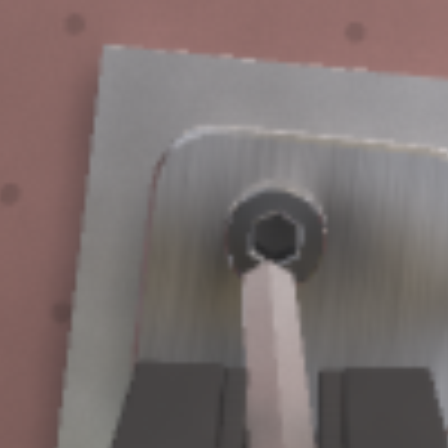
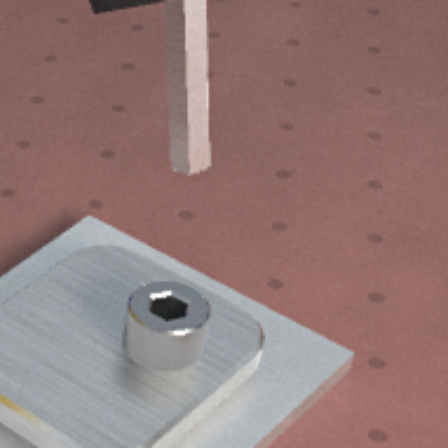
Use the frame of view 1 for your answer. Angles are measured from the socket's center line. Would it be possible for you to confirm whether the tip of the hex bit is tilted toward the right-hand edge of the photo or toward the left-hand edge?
It is tilted toward the left-hand edge.
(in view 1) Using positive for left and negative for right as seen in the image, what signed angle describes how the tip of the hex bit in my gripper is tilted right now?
2.6°
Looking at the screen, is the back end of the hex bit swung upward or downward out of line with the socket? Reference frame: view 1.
downward
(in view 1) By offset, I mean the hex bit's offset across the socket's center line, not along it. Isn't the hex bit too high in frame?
No
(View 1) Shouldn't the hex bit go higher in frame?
Yes
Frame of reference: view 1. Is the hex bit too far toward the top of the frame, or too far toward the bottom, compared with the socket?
Too far toward the bottom
